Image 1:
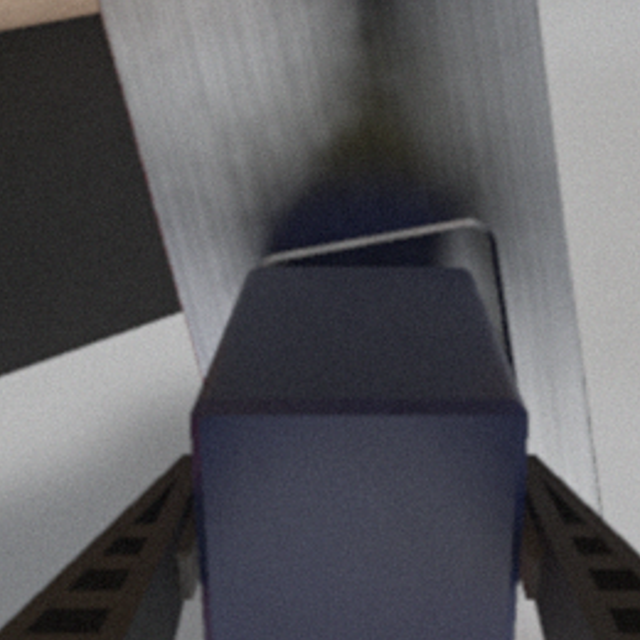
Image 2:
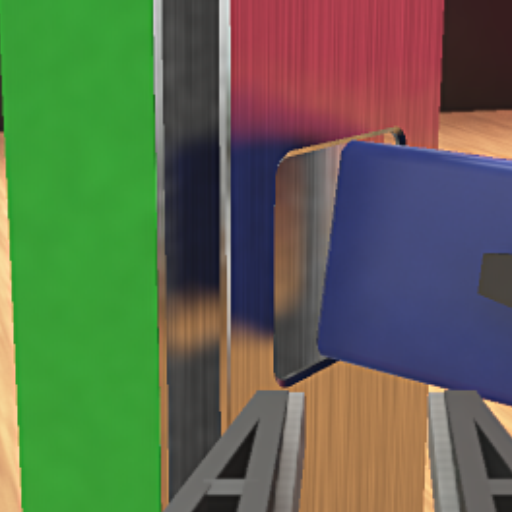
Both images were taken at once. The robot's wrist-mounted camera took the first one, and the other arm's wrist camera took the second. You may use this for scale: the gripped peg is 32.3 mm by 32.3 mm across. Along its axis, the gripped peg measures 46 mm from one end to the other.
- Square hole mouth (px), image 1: [390, 351]
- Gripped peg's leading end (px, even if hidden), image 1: [359, 369]
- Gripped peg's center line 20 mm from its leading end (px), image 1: [359, 432]
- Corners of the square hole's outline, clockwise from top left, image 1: [254, 265], [486, 222], [518, 432], [304, 468]
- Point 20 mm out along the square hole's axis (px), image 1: [394, 409]
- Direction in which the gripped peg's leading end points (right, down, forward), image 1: [0.00, -0.32, 0.95]
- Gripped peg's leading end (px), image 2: [382, 245]
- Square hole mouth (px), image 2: [344, 251]
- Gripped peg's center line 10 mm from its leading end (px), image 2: [436, 256]
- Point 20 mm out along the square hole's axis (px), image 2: [457, 273]
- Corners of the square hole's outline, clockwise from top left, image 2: [279, 160], [404, 130], [397, 325], [277, 386]
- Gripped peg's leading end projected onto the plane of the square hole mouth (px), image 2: [361, 241]
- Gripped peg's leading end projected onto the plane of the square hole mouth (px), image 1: [359, 359]
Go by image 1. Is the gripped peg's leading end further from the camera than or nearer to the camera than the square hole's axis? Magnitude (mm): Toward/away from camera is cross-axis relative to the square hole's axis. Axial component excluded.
Further, 1.3 mm
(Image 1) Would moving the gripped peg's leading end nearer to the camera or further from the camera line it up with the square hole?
Nearer
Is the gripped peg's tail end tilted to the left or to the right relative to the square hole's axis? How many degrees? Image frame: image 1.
Right, 1 degree
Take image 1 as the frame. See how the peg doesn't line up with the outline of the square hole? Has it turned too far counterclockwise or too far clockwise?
clockwise
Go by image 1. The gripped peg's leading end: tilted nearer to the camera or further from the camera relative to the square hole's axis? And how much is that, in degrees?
0 degrees
